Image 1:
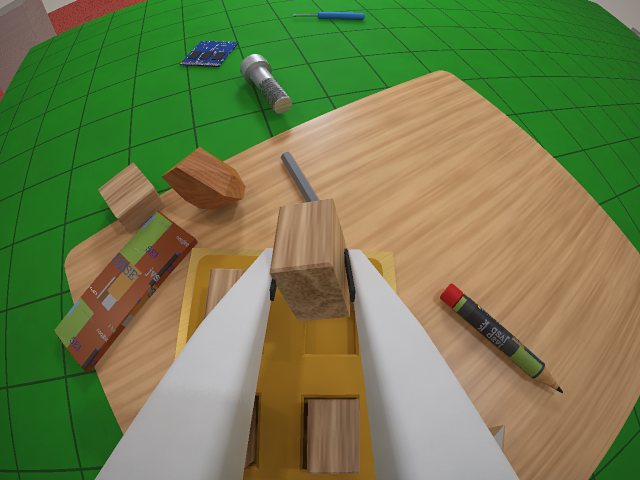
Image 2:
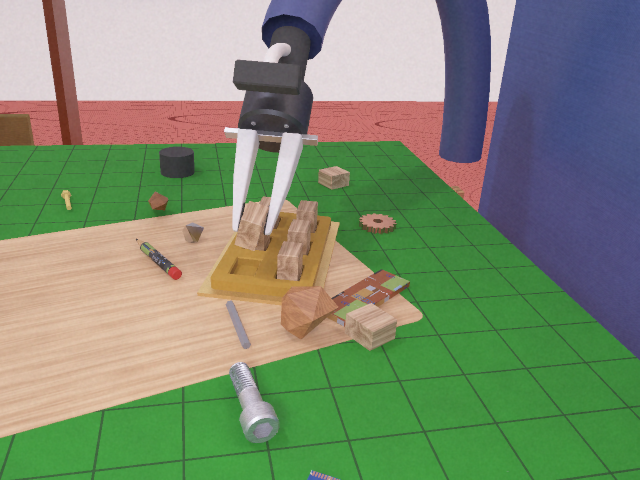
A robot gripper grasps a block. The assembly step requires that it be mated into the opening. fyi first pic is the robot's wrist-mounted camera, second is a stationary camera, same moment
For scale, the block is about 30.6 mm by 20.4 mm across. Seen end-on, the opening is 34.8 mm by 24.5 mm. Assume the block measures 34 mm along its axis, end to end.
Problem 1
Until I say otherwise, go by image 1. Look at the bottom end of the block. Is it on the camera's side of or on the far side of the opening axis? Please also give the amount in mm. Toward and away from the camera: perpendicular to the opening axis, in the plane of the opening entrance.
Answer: 3.6 mm to the far side
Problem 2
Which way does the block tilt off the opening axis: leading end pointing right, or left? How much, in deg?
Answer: 17° right
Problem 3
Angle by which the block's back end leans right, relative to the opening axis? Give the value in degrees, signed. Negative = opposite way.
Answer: -17
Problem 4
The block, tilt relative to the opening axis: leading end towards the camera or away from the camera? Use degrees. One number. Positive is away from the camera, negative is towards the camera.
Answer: -11
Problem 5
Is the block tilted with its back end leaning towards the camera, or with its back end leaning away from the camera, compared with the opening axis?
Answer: away
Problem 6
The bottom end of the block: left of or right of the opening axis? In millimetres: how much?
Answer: 4.7 mm left
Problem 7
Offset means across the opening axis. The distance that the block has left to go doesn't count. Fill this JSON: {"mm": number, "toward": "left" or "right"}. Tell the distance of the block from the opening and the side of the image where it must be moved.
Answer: {"mm": 4.7, "toward": "right"}
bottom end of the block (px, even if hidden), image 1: (325, 287)
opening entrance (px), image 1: (330, 319)
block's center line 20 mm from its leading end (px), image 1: (312, 257)
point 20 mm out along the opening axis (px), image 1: (333, 307)
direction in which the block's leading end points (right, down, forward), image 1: [0.24, 0.65, 0.72]
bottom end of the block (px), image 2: (248, 239)
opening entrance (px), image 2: (245, 266)
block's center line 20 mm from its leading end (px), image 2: (252, 223)
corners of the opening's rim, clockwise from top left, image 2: (238, 256), (261, 259), (253, 275), (229, 272)
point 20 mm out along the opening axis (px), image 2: (245, 248)
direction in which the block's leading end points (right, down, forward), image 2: [-0.27, 0.73, 0.63]
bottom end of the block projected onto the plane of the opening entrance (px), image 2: (248, 268)
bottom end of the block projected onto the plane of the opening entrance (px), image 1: (322, 311)
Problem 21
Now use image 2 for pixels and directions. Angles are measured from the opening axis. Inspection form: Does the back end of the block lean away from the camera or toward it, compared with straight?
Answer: The back end leans 16° toward the camera.
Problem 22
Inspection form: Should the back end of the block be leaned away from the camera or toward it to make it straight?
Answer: The back end should be leaned 16° away from the camera.
